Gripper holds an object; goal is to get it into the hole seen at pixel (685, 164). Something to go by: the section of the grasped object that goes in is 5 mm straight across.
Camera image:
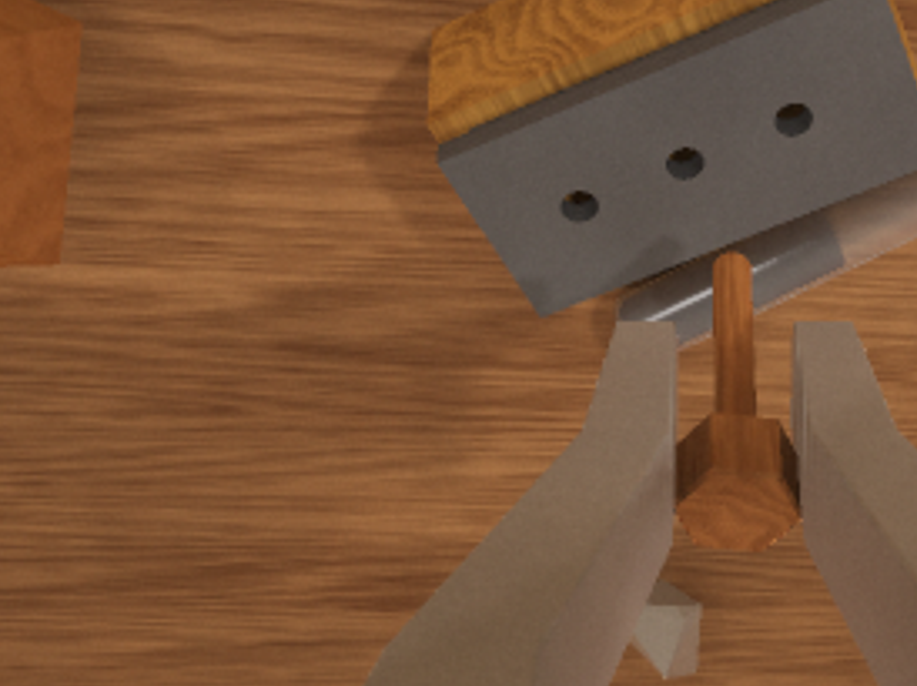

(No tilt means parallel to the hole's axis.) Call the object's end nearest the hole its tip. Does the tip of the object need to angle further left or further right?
Further left

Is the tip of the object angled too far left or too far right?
Too far right

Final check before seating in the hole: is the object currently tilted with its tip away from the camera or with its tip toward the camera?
It is tilted with its tip 2° away from the camera.

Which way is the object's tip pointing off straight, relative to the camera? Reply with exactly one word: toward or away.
away

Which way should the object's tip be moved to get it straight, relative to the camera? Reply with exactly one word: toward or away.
toward

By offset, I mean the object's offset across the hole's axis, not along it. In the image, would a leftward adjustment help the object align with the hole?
Yes

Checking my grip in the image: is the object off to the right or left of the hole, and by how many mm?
Right, 3.4 mm

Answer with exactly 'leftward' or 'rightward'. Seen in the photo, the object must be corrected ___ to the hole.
leftward

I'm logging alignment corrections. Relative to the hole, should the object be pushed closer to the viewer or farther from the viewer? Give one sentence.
It should be pushed closer to the viewer.

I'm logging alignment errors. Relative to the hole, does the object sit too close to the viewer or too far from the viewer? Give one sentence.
It sits too far from the viewer.
